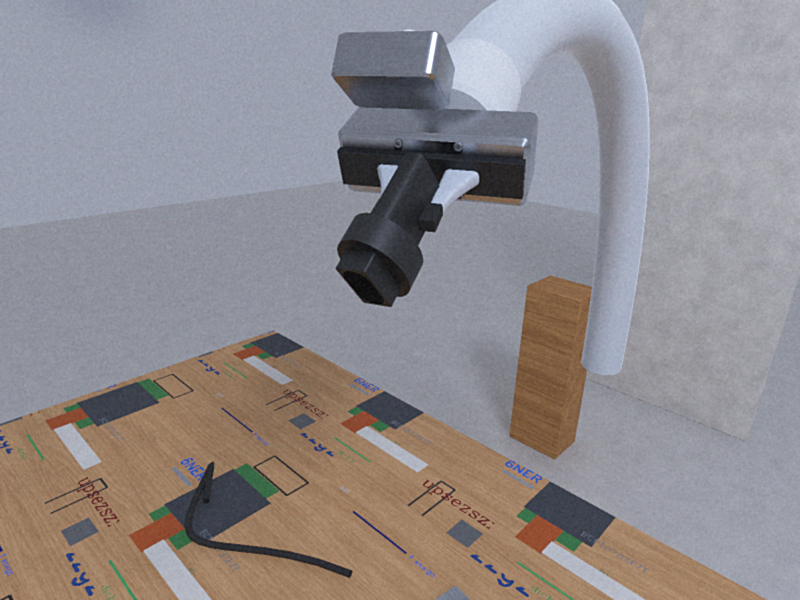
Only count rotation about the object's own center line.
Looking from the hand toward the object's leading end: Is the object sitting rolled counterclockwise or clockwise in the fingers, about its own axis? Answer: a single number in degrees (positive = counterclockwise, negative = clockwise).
-16
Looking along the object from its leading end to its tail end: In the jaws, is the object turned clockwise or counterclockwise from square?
Counterclockwise
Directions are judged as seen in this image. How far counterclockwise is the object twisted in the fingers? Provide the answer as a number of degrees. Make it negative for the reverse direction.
16
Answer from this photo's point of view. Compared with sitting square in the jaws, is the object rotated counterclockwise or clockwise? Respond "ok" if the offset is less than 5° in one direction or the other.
Counterclockwise
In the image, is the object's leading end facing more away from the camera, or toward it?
Toward
